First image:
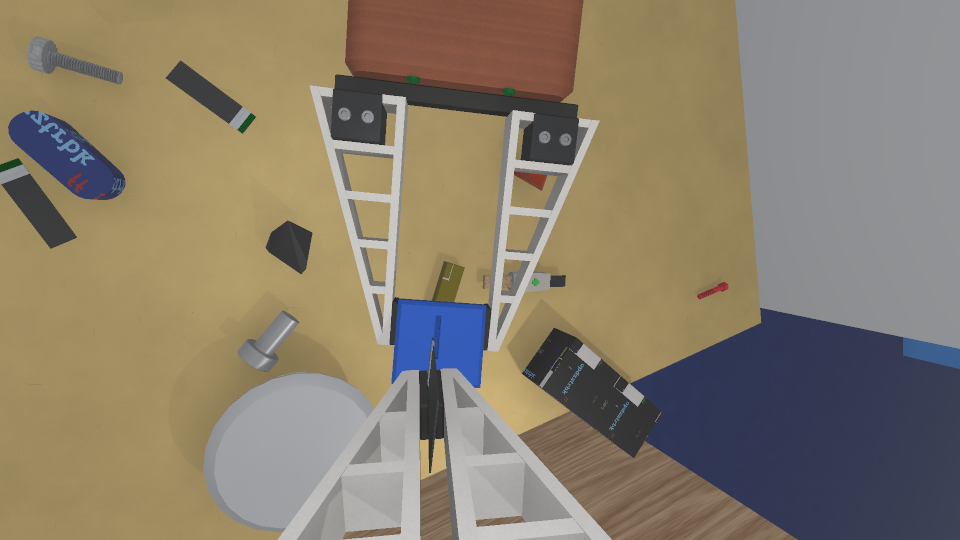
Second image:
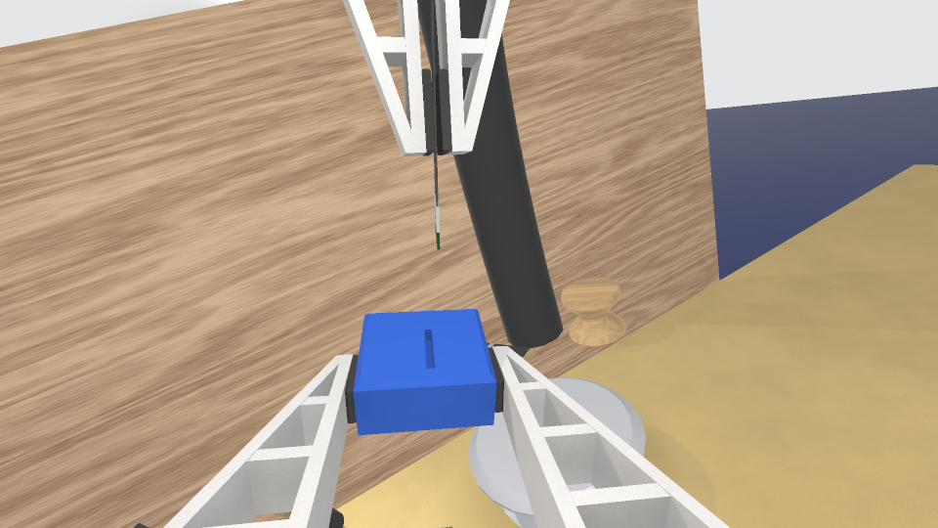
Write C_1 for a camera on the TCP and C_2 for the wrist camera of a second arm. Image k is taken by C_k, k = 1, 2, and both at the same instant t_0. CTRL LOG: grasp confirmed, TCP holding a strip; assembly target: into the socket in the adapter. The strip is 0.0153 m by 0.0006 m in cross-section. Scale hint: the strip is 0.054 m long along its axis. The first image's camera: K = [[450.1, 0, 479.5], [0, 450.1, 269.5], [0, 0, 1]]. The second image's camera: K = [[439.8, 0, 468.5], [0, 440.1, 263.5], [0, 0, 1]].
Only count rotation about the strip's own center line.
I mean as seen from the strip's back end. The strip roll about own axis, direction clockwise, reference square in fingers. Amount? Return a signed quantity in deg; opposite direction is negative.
+7.1
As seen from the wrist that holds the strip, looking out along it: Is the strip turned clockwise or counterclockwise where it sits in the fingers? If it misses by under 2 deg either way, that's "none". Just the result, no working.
Clockwise
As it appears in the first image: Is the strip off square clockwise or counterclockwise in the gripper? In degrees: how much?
7.1 deg clockwise
